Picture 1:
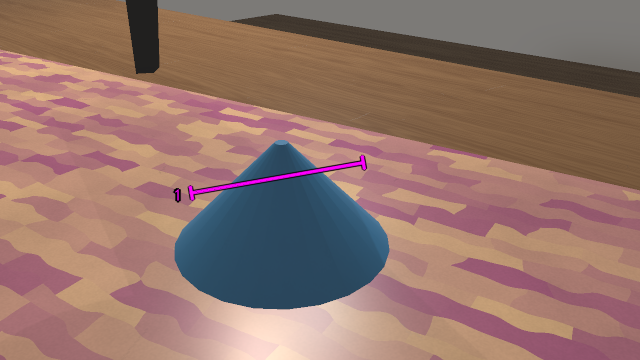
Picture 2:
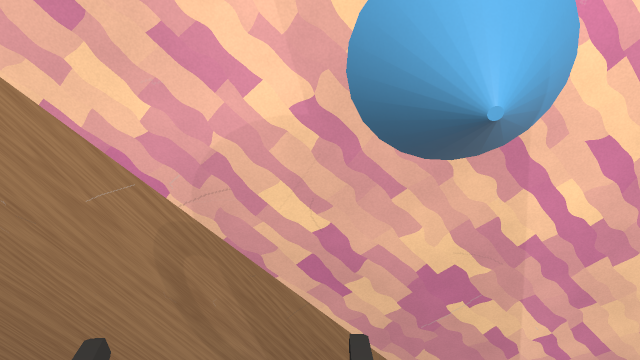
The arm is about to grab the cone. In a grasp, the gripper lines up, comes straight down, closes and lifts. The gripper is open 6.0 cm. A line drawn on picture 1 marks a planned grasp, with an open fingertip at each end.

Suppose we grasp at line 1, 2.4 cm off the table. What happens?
It slips out of the fingers as they lift.

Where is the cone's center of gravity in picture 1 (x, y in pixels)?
[282, 215]
